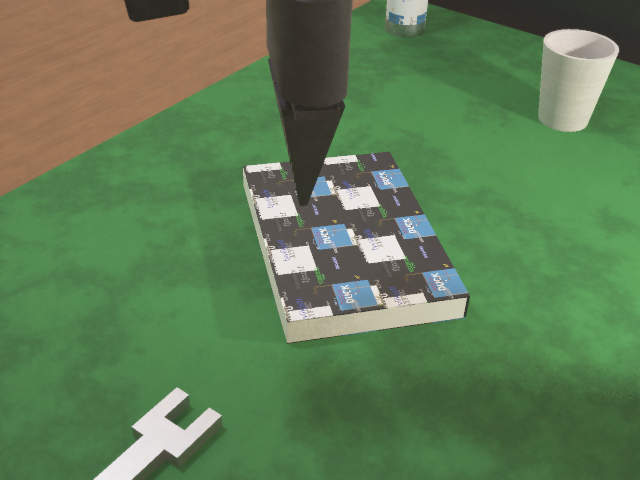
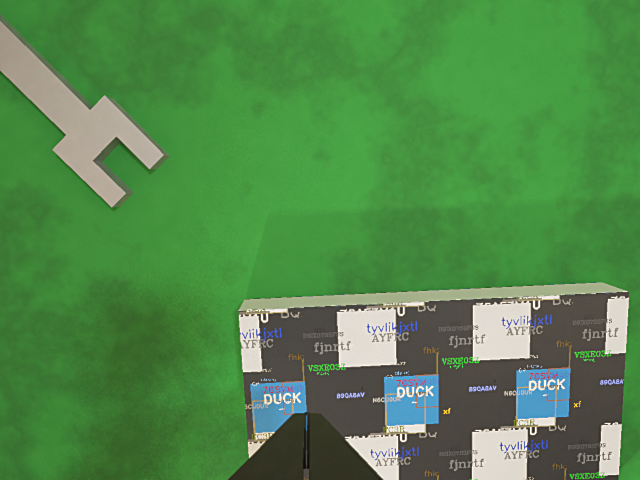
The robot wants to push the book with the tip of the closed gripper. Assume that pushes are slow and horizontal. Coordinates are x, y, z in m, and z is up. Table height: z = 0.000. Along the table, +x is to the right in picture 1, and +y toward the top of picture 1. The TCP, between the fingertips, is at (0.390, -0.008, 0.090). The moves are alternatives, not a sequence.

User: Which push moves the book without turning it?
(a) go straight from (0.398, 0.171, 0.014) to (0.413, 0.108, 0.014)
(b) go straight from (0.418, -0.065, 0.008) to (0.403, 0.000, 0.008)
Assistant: (a)

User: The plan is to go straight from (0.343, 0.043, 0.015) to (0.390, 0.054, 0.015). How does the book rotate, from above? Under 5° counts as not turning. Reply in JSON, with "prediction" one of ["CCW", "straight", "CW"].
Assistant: {"prediction": "straight"}

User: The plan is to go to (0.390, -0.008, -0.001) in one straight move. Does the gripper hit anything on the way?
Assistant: Yes.

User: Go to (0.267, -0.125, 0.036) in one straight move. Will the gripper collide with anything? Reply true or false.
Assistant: false

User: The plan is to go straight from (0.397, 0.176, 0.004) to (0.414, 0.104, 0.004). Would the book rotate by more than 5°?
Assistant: No.
